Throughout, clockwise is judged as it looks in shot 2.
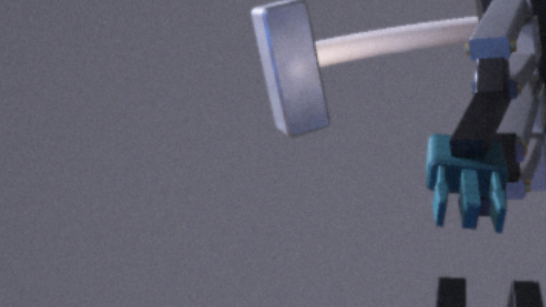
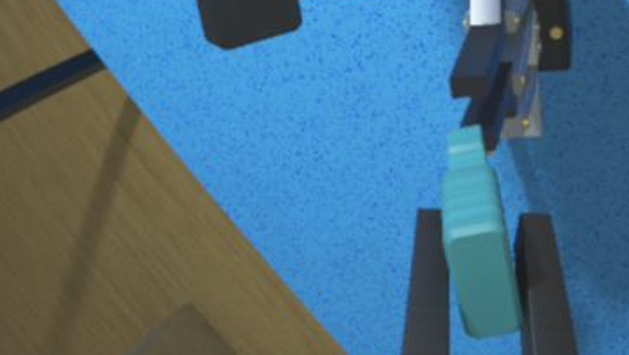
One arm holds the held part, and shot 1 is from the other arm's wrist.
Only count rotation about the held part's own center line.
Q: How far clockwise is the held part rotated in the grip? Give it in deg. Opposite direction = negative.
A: -15
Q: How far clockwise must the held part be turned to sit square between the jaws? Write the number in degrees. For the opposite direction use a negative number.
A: 15
